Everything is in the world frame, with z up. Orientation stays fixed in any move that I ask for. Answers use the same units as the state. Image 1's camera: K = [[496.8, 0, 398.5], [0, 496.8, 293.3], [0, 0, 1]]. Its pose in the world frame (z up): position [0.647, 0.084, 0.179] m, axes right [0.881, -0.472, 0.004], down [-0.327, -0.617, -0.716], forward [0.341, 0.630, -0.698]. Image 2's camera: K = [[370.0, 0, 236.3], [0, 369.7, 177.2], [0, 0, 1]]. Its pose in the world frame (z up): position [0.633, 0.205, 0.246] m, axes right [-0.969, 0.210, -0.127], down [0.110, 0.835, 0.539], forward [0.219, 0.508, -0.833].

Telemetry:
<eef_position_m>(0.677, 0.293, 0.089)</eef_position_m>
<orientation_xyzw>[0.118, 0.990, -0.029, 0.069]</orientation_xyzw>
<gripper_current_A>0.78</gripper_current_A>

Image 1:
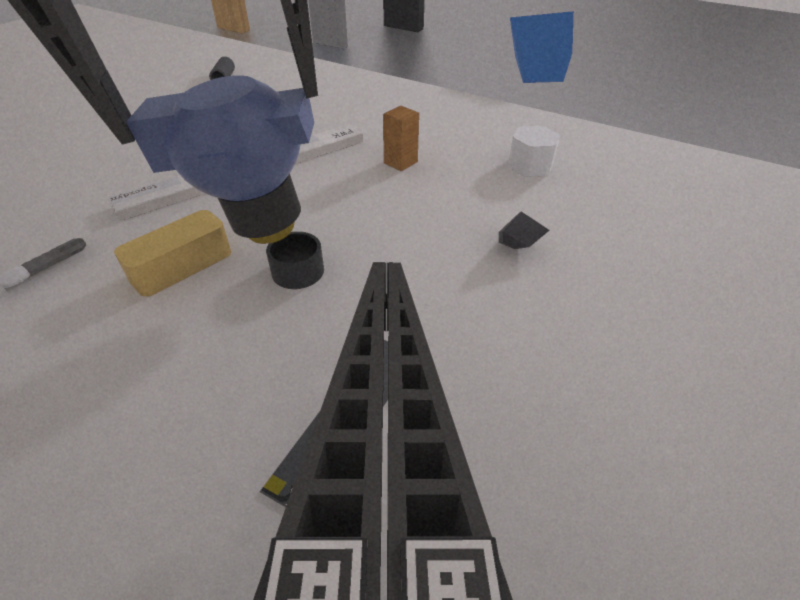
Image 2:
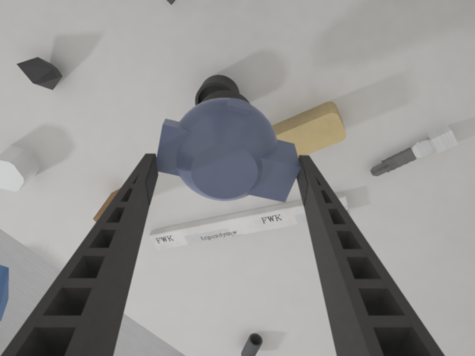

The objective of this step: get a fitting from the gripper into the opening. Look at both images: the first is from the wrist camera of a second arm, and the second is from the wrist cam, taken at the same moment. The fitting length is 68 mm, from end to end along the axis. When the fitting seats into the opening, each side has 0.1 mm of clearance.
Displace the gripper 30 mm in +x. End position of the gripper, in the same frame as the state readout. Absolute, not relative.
(0.707, 0.293, 0.089)

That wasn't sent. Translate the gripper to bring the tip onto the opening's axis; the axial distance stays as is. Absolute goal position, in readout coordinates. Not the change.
(0.686, 0.292, 0.089)
